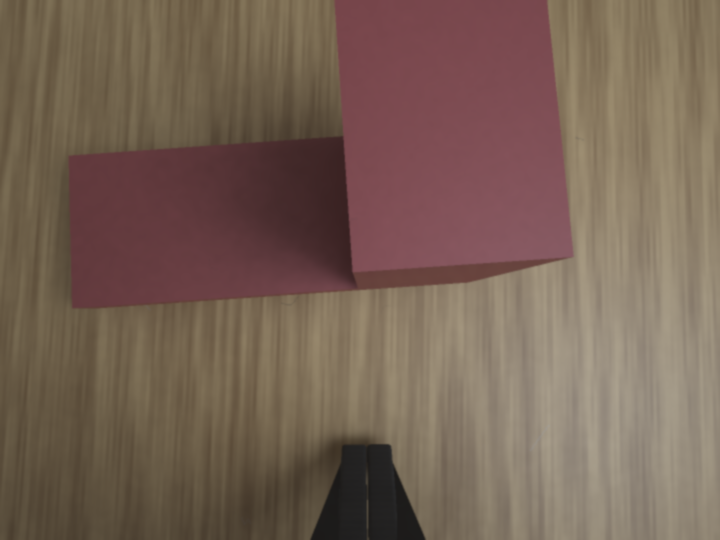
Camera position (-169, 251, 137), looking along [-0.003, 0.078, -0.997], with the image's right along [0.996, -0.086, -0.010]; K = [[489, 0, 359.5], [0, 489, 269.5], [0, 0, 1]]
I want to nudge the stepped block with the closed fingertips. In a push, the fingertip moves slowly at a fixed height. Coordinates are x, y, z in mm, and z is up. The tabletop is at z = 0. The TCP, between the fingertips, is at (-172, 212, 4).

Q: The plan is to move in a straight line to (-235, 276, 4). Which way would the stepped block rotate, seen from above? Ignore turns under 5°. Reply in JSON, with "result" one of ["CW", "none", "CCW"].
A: {"result": "CW"}
